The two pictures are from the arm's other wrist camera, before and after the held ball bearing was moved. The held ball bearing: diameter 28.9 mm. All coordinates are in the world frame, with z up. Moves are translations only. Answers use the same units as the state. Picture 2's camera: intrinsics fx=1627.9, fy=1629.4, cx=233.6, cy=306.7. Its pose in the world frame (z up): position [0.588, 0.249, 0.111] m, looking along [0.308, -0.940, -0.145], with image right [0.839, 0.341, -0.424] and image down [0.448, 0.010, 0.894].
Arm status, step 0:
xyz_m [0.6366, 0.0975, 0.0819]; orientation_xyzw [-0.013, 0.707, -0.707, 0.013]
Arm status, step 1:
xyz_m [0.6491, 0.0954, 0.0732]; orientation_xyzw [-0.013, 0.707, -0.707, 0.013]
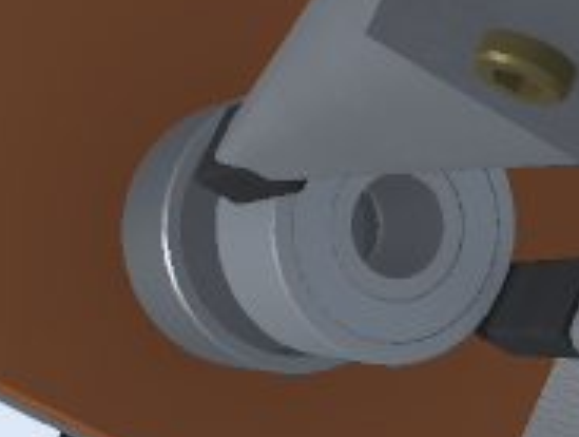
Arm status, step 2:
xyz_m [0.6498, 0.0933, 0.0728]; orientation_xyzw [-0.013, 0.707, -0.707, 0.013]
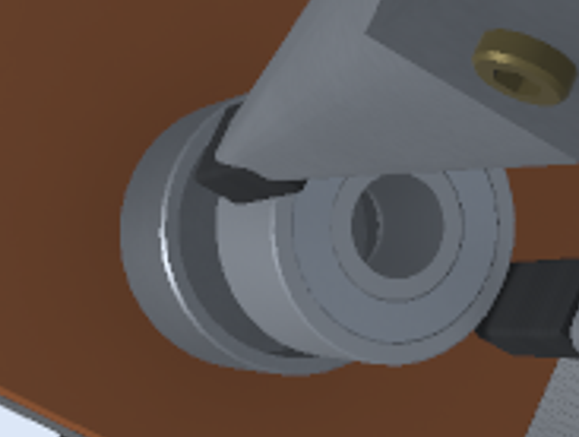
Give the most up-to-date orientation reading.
[-0.013, 0.707, -0.707, 0.013]
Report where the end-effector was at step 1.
[0.6491, 0.0954, 0.0732]
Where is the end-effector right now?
[0.6498, 0.0933, 0.0728]
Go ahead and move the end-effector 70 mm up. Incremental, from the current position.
[0.0000, 0.0000, 0.0700]
